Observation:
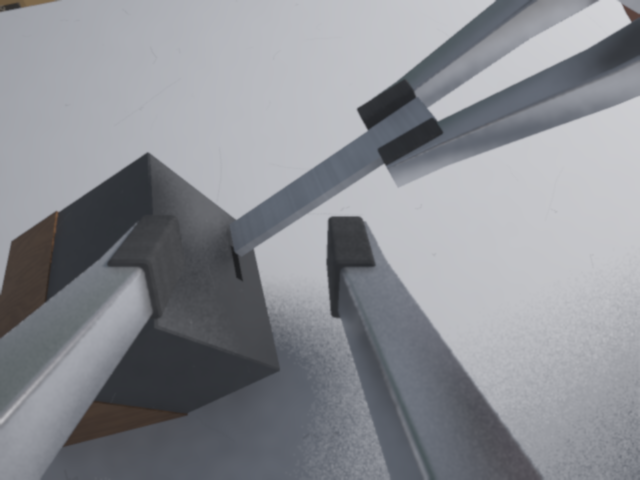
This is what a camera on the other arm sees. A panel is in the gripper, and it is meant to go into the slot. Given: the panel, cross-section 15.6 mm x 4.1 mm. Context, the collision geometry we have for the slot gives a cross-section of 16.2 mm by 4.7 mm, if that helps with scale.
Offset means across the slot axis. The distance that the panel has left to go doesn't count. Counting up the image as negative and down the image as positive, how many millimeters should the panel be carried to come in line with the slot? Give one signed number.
+8.3 mm
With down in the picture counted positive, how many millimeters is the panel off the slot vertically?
-8.3 mm
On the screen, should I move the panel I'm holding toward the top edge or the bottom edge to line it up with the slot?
bottom
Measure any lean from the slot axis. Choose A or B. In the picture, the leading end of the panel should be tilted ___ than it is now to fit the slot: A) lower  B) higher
B
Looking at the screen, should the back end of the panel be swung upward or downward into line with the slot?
downward
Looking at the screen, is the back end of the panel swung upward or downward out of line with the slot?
upward
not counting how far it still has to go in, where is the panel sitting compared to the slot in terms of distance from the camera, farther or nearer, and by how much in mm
farther, 4.8 mm
